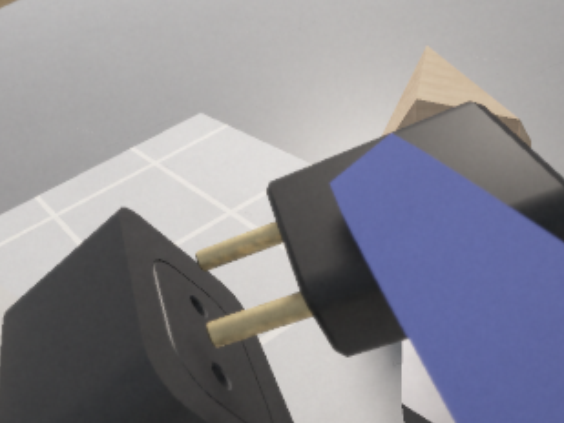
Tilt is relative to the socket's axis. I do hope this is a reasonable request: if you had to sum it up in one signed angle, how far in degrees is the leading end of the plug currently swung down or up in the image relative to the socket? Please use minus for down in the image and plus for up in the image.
+17°

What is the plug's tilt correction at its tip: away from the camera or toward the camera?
The tip needs 4° away from the camera.

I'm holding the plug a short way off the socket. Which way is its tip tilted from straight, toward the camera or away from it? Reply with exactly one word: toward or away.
toward

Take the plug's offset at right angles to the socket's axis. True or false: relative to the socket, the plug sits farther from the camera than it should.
False

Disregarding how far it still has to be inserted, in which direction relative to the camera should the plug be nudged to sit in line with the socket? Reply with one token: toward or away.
away

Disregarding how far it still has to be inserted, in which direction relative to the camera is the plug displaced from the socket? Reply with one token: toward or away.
toward

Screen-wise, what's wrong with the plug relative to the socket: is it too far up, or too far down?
It's too far up on the screen.
